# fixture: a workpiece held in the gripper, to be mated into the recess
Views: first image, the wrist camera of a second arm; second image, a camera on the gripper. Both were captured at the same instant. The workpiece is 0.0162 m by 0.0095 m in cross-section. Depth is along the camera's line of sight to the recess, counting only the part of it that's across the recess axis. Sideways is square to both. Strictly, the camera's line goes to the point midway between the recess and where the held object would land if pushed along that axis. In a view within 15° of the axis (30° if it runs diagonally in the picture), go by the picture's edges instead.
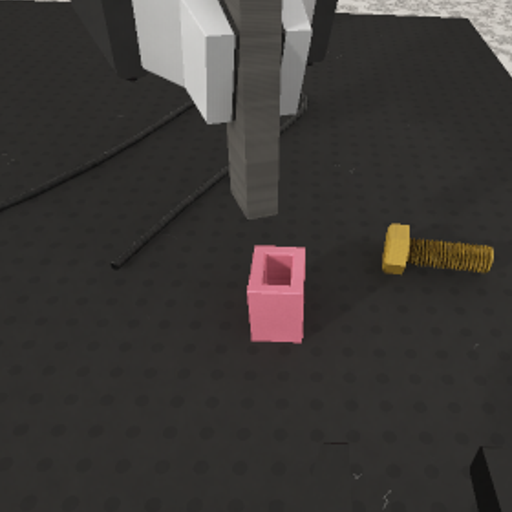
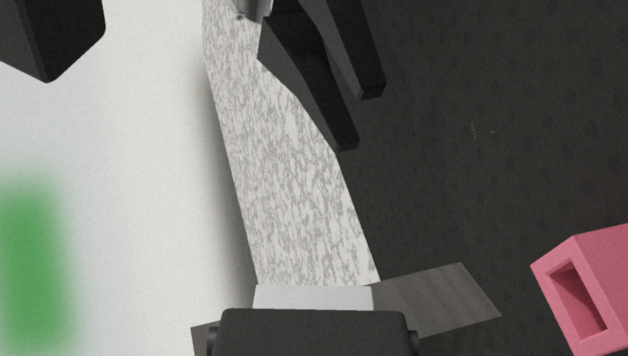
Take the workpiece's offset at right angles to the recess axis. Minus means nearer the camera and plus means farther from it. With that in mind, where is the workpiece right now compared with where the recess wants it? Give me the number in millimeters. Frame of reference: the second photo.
-5.7 mm

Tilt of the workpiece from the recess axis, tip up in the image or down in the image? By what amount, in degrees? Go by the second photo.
0°

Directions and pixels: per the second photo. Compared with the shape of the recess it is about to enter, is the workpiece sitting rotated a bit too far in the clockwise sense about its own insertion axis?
No

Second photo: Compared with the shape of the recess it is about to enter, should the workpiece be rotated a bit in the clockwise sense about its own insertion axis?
Yes

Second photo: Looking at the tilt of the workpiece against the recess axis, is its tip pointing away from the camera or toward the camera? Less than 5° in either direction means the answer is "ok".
ok

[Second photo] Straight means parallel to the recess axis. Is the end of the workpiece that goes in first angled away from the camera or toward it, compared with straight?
toward

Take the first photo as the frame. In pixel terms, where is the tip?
(253, 202)

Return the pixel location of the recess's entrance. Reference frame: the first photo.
(277, 268)

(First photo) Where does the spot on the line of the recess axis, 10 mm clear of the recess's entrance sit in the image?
(277, 245)

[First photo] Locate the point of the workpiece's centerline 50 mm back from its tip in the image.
(249, 5)

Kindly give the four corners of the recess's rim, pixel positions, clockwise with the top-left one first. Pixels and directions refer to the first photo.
(266, 252), (293, 254), (290, 284), (261, 283)

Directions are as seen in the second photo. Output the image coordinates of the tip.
(476, 302)

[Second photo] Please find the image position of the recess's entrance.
(574, 300)

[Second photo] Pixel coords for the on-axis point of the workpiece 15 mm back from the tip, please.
(414, 318)

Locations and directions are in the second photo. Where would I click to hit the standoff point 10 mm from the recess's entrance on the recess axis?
(540, 310)

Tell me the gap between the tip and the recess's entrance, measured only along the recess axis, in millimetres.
29.0 mm

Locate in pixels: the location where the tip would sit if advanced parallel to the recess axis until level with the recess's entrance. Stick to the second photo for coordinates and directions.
(581, 275)

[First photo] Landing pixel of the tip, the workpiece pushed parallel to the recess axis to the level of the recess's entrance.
(258, 275)

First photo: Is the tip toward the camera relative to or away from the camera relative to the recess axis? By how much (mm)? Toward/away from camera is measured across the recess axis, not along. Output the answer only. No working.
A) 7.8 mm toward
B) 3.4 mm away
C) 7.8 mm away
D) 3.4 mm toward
D
